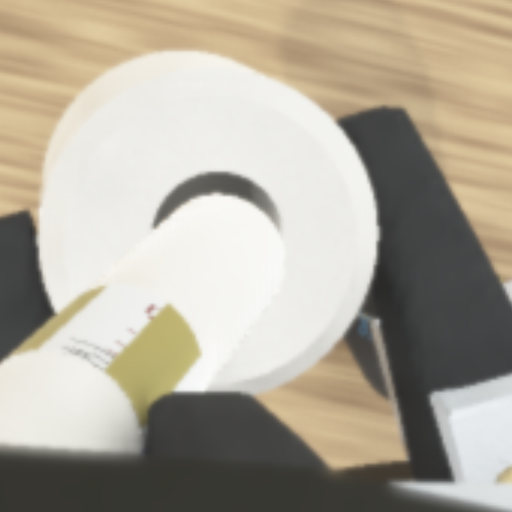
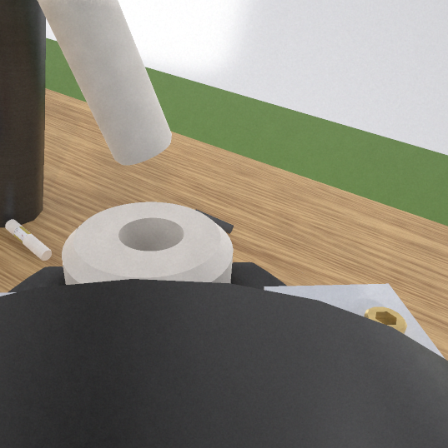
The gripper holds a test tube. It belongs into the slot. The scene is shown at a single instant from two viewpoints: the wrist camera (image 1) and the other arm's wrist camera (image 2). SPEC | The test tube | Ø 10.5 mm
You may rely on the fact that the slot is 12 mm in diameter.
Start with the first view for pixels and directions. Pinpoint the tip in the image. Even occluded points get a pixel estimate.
(224, 254)
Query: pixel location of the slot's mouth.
(217, 237)
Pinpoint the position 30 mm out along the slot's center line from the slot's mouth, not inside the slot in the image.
(260, 307)
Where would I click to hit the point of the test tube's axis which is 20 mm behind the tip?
(152, 332)
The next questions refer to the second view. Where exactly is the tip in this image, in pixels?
(144, 151)
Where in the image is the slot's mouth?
(151, 233)
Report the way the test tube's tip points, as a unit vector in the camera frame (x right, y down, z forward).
[0.37, 0.80, 0.46]
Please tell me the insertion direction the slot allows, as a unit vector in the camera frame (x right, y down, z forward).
[0.01, 0.87, 0.49]
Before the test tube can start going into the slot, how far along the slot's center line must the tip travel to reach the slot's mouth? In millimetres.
15 mm
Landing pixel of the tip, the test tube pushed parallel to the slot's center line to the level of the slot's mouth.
(147, 229)
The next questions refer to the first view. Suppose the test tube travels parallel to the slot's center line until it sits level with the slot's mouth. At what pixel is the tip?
(205, 224)
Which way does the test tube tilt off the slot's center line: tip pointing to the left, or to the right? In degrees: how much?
20° right
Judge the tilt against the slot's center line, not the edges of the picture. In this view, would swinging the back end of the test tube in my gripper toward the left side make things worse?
Yes
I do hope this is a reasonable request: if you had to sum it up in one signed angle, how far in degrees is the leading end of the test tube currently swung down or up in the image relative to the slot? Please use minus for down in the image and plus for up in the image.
+6°
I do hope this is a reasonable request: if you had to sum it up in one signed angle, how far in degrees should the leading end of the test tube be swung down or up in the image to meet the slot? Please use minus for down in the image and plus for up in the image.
-6°
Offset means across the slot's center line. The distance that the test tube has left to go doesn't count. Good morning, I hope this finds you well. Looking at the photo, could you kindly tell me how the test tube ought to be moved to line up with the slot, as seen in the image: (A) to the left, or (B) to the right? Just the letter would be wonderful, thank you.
B
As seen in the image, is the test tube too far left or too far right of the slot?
Too far left
